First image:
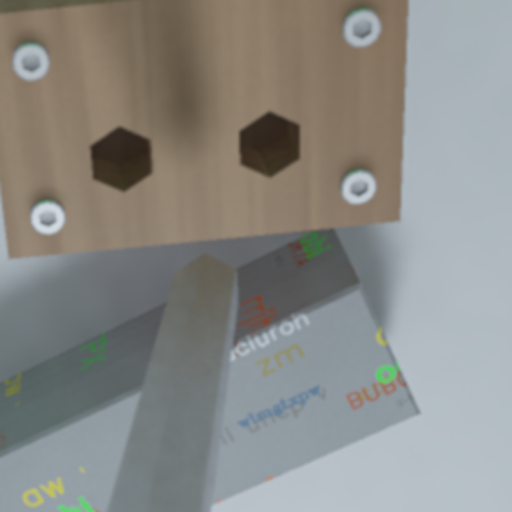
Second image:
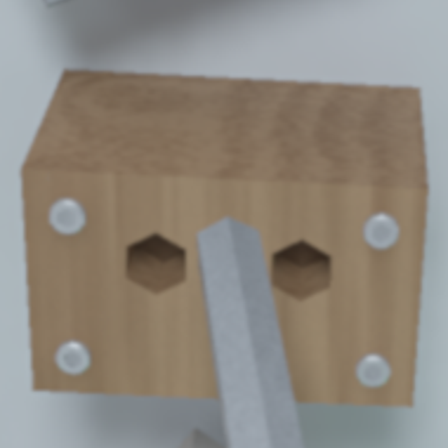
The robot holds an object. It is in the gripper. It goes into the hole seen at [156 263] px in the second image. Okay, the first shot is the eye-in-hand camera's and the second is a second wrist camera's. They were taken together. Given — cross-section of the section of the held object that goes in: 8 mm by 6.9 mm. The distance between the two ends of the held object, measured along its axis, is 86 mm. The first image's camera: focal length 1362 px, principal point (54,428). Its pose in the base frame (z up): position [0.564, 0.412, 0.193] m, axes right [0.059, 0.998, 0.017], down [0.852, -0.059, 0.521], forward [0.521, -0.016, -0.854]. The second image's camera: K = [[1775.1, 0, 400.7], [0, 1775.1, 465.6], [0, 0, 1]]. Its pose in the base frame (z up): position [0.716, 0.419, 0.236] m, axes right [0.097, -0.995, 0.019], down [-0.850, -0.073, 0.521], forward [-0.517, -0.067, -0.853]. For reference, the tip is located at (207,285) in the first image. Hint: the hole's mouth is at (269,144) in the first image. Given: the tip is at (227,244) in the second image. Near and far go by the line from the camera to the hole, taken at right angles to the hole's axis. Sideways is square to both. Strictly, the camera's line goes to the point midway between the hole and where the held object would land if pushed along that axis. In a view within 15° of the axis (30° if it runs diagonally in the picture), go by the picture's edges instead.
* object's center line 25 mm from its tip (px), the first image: (191,361)
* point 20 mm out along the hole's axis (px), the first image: (298,208)
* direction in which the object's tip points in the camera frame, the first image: [0.16, -0.39, 0.91]
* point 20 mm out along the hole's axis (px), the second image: (138,338)
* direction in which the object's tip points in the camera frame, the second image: [-0.17, -0.65, 0.74]
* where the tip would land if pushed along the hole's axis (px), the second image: (236,190)
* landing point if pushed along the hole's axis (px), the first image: (192,231)
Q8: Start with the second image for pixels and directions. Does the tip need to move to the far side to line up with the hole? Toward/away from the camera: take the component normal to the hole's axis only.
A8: yes
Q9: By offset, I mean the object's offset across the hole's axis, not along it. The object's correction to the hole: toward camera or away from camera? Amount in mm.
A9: Away from camera, 11.7 mm.
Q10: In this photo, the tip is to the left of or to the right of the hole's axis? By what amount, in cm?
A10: 0.77 cm right
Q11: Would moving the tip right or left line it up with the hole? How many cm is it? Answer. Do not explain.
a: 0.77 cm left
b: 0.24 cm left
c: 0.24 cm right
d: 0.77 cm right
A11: a
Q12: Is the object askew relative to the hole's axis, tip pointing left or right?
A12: left
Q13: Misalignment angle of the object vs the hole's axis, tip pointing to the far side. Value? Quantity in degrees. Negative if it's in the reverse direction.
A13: -7
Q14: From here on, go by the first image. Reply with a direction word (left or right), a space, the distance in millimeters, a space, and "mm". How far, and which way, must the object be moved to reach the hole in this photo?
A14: right 12.1 mm
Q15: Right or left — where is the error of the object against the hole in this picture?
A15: Left
